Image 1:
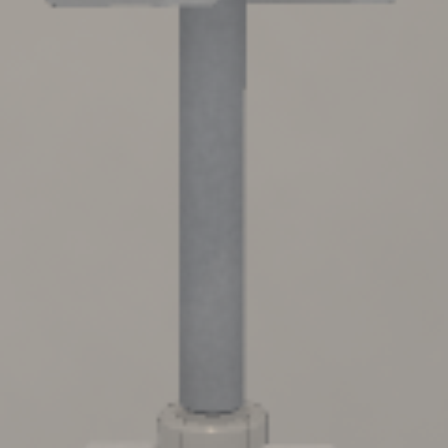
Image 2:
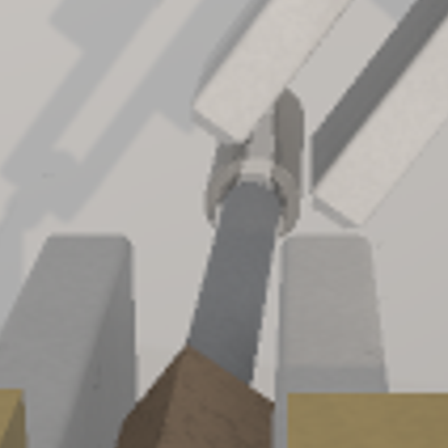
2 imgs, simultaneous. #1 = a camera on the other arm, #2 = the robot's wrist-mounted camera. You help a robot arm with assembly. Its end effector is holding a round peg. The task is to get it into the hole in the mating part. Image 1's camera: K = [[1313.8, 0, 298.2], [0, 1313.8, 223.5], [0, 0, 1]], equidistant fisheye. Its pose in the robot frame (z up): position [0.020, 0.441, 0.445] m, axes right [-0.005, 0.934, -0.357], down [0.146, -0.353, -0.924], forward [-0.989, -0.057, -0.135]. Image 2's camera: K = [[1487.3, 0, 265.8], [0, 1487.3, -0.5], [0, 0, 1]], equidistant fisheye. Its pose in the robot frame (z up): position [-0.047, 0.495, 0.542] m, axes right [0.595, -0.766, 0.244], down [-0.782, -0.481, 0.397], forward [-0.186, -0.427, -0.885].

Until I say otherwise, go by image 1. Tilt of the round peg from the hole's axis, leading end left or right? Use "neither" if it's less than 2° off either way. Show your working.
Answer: Leading end at (212, 408)
30 mm back along its center line: (211, 69)
If it were straight, that would be at (208, 70)
The difference has a component of 3.5 px right
At about 11.65 px/mm, that's 3.5 / 11.65 = 0.3 mm
Its tail end leans asin(0.3 / 30) = 1° that way, so its leading end points left
Answer: neither

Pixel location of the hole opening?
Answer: (213, 411)

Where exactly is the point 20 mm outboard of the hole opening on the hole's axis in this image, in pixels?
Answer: (209, 189)

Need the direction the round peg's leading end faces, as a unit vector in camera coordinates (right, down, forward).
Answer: [-0.01, 0.99, 0.12]

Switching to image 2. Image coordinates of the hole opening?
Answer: (252, 204)

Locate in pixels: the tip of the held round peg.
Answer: (252, 206)

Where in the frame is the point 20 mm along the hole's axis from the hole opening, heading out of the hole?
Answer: (242, 275)

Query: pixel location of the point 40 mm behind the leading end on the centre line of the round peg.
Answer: (213, 385)

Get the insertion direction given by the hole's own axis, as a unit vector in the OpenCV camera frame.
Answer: [0.04, -0.19, 0.98]

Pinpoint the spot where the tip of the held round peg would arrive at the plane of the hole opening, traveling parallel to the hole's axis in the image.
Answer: (252, 205)

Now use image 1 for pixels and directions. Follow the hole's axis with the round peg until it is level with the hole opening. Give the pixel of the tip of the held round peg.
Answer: (212, 411)
